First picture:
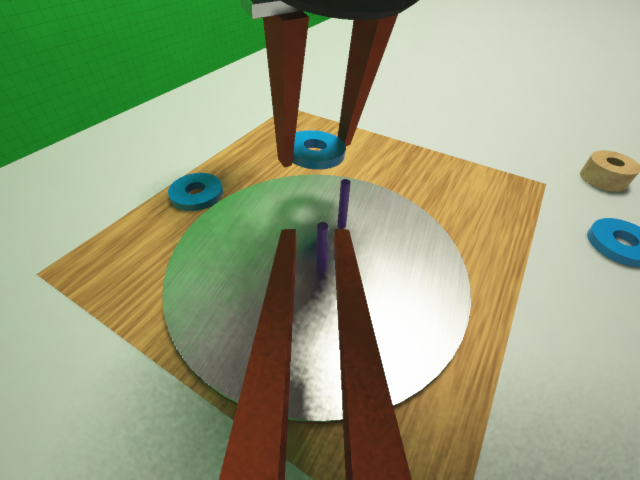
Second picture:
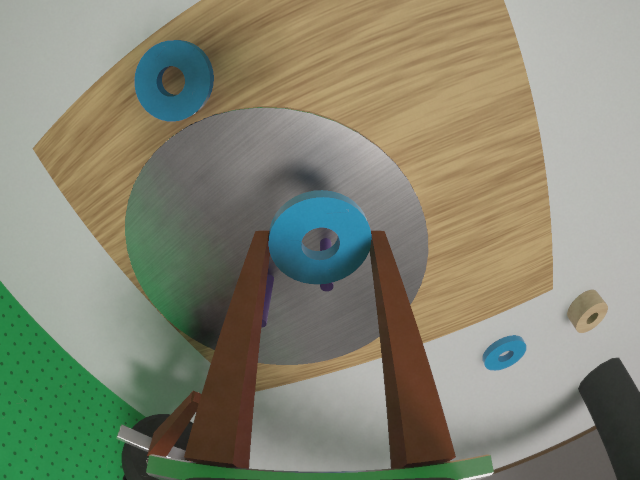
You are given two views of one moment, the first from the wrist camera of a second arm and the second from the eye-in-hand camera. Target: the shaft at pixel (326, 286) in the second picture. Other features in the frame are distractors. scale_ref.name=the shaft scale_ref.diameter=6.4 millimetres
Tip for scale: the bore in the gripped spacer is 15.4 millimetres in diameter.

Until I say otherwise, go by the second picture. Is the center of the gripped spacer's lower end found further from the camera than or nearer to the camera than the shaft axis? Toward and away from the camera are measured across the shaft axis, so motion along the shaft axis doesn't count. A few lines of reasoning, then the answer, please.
The second picture: leading end at [319, 235], shaft at [326, 286]
The first picture: leading end at [314, 153], shaft at [345, 182]
Let g be the gap along the axis, d the offset away from the second picture's camera, and s the offset to the right in the second picture
s ≈ -3.0 mm
In the second picture it looks -20.8 mm out along the axis: 0.65 g + 0.76 d + 0.01 s = -20.8
In the first picture it looks 17.3 mm out along the axis: 0.81 g - 0.46 d + 0.38 s = 17.3
Solving: g = 4.9 mm, d = -31.5 mm
Answer: Nearer
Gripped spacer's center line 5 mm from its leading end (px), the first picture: [315, 146]
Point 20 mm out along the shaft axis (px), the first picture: [348, 154]
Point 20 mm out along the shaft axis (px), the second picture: [327, 316]
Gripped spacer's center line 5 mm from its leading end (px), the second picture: [320, 242]
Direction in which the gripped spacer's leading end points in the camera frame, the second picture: [-0.09, -0.54, 0.84]
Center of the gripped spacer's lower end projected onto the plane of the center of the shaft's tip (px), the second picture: [319, 229]
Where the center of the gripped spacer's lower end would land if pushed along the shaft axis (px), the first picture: [314, 159]
